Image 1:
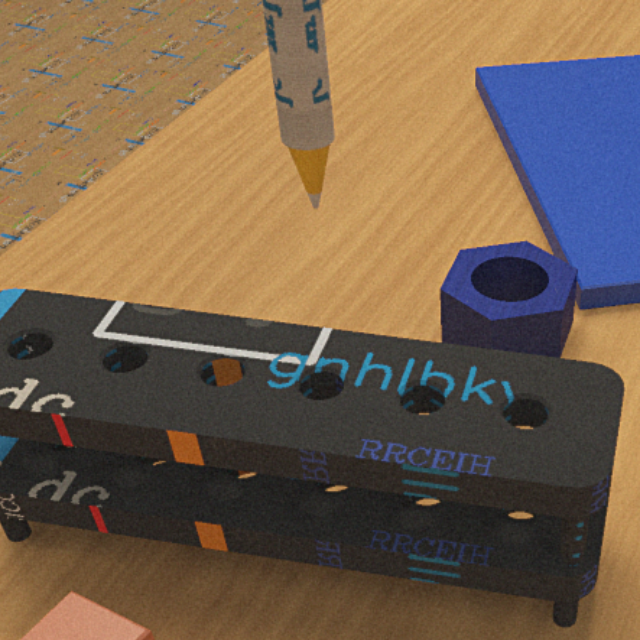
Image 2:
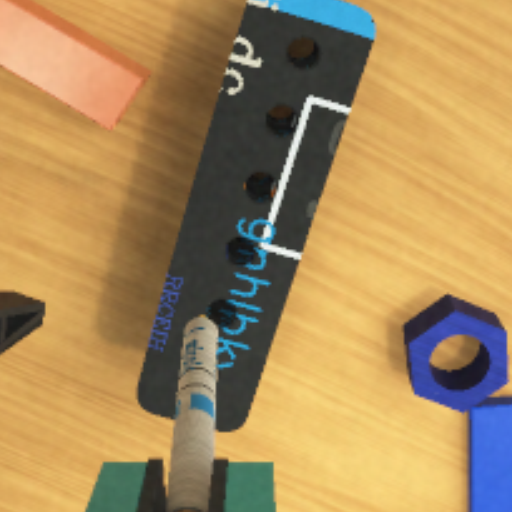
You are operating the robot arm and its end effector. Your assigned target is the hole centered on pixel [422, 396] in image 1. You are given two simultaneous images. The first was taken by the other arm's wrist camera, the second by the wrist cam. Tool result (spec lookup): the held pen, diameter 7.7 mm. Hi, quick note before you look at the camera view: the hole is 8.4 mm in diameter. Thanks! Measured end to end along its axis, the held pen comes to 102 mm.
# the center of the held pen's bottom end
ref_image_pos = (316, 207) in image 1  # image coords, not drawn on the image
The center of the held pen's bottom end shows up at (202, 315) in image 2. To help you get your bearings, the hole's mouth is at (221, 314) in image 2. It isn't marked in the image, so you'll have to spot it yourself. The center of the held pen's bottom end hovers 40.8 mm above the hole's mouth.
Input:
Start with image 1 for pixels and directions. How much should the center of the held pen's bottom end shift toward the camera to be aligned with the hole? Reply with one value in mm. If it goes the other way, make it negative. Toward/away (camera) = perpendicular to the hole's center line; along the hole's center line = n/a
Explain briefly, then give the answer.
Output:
Image 1: leading end at (316, 207), hole at (422, 396)
Image 2: leading end at (202, 315), hole at (221, 314)
Let g be the gap along the axis, d the offset away from image 1's camera, and s the offset to the right in image 1
s ≈ -14.9 mm
In image 1 it looks 29.2 mm out along the axis: 0.76 g + 0.65 d + 0.03 s = 29.2
In image 2 it looks -4.5 mm across the axis (right is positive): 0.99 d + 0.16 s = -4.5
Solving: g = 40.8 mm, d = -2.1 mm
Answer: -2.1

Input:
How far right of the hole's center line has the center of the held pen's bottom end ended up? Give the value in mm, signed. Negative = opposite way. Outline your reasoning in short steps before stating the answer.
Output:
Leading end at (316, 207), hole at (422, 396)
Gap along the axis ≈ 40.8 mm
Pushed straight in, it lands at (341, 409)
Its miss has a component of 81.5 px left
Scale that way ≈ 5.47 px/mm
Offset = 81.5 / 5.47 = 14.9 mm
Answer: -14.9
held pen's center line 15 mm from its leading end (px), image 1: (304, 110)
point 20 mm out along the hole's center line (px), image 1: (418, 307)
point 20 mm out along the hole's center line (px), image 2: (218, 340)
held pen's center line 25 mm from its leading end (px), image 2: (199, 356)
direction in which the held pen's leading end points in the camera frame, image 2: [-0.04, -0.53, 0.84]
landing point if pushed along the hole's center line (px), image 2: (211, 265)
